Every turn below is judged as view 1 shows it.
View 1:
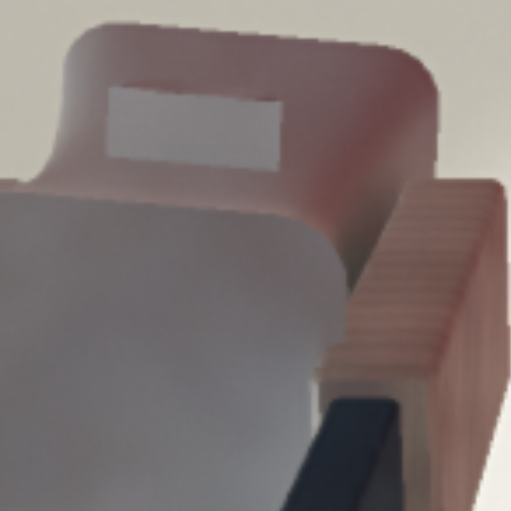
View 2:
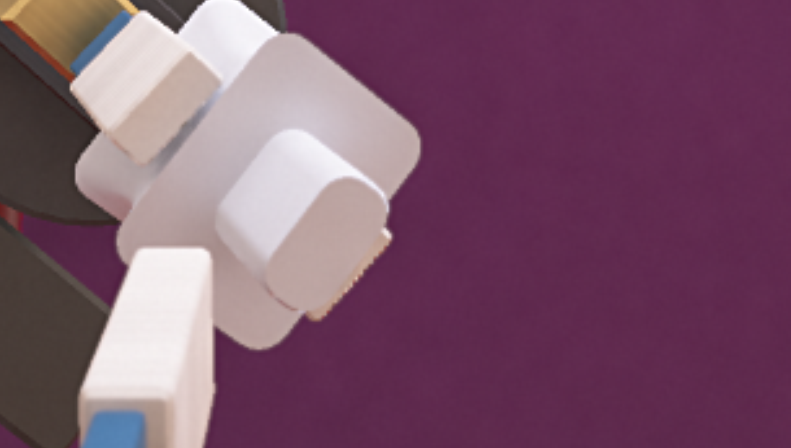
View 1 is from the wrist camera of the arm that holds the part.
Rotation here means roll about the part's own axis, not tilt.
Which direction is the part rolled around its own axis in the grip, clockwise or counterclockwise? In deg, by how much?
Clockwise, 5.3°

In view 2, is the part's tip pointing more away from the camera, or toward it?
Toward
